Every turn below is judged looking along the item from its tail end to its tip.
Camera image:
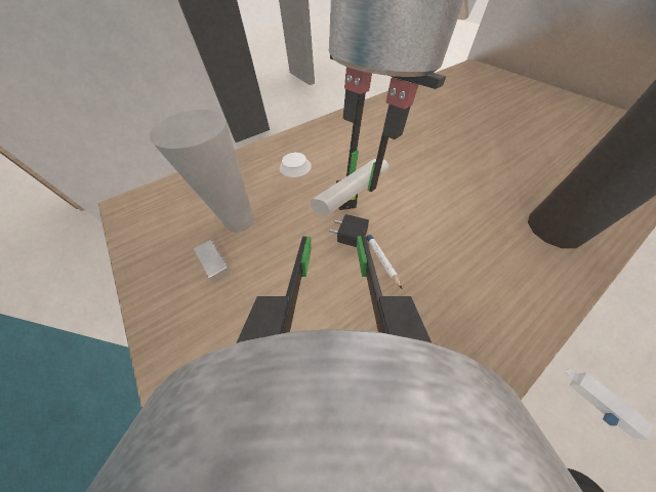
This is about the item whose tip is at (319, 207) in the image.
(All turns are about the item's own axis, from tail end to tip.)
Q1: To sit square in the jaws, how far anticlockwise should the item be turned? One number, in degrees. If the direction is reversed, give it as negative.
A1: 20
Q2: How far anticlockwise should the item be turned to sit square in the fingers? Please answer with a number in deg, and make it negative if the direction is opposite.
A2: 20
